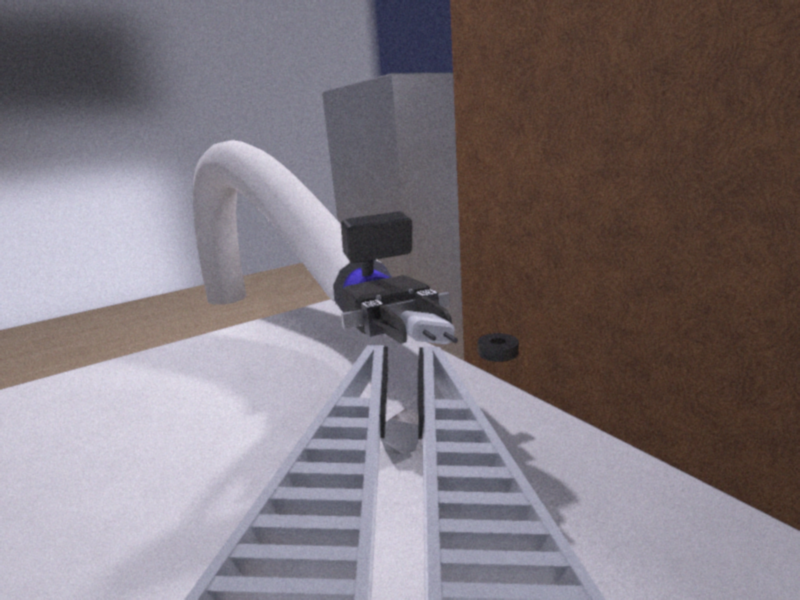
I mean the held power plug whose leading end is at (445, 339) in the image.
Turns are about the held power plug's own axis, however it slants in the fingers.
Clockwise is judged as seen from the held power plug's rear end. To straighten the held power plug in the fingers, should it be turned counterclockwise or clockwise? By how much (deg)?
clockwise, 18°
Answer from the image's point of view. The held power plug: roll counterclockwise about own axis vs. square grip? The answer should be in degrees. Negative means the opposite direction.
-18
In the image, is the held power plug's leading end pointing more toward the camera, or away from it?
toward
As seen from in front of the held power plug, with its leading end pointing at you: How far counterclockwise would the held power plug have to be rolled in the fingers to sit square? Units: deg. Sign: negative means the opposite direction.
18
